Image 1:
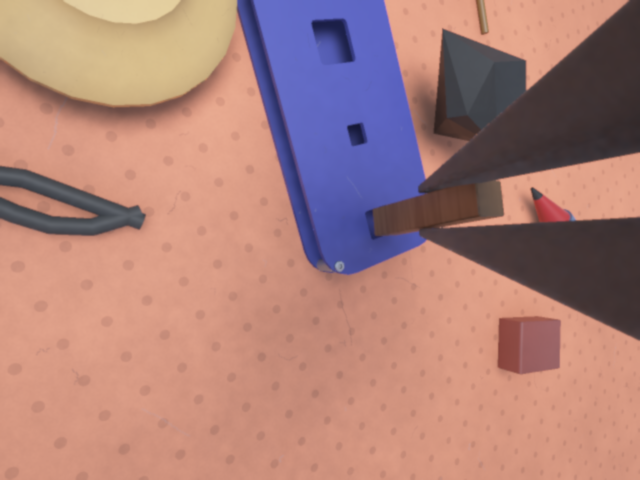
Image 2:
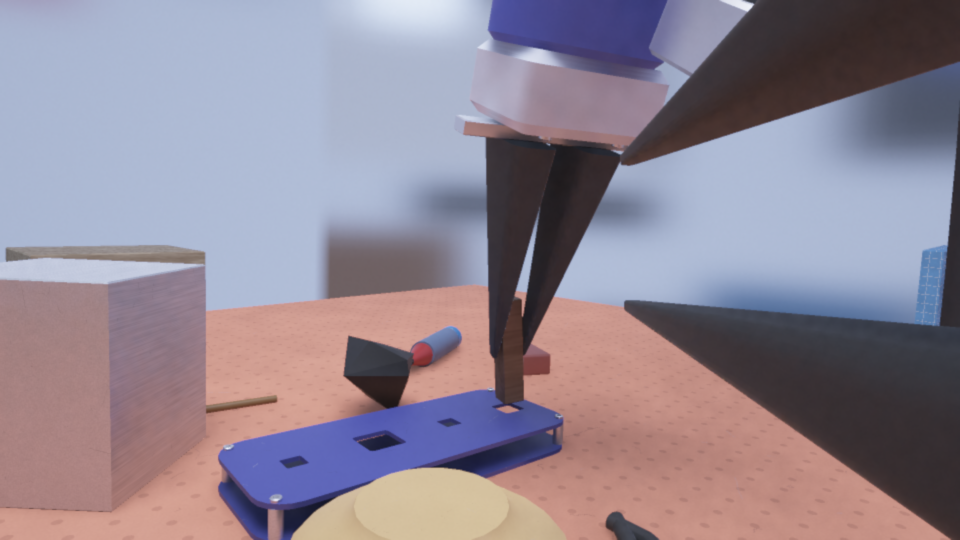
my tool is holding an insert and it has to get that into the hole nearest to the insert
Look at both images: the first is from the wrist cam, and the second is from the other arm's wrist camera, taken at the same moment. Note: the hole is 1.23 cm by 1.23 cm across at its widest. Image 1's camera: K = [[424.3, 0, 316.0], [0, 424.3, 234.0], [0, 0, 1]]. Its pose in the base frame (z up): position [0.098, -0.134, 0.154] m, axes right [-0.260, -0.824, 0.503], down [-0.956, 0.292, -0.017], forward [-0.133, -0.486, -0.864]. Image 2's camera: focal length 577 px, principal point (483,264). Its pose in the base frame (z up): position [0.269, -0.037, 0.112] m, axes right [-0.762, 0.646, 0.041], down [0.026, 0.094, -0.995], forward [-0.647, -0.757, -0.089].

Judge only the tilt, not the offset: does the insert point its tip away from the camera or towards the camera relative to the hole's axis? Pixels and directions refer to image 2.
away
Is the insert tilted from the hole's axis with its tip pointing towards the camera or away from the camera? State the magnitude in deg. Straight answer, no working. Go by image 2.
4° away
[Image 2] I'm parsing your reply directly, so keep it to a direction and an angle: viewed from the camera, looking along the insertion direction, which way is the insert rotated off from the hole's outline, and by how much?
clockwise 16°
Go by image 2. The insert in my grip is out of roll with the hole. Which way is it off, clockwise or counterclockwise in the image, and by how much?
Clockwise, by 16°.
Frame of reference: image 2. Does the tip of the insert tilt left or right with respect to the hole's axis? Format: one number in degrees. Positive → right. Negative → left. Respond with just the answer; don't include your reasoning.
+4
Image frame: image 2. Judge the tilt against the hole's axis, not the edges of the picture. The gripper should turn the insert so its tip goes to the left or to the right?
So the tip goes to the left.
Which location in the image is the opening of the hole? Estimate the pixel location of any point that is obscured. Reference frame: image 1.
(379,222)
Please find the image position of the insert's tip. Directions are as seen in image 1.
(384,222)
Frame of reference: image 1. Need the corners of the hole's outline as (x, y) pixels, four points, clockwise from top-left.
(364,211), (386,204), (393,232), (371,240)
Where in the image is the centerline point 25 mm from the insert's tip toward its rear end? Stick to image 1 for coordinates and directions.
(427,212)
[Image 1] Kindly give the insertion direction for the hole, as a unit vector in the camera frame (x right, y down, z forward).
[-0.50, 0.02, 0.86]
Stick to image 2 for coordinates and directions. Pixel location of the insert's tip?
(509,399)
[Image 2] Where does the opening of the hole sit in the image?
(507,407)
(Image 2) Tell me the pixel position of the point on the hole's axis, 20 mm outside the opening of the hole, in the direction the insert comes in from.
(509,368)
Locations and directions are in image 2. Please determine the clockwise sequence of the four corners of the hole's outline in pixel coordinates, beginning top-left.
(490,406), (508,402), (525,408), (507,413)
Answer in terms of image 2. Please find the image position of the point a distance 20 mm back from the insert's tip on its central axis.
(508,361)
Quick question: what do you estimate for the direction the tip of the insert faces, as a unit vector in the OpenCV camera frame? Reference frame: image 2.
[0.03, 0.99, 0.16]
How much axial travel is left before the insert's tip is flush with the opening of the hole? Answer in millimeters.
5 mm
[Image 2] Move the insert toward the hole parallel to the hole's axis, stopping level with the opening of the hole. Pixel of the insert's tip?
(509,408)
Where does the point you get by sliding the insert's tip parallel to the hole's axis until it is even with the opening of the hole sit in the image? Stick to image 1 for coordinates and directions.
(377,222)
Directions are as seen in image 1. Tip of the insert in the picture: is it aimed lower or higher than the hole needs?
lower
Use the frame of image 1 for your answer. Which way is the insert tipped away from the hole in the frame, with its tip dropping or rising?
dropping
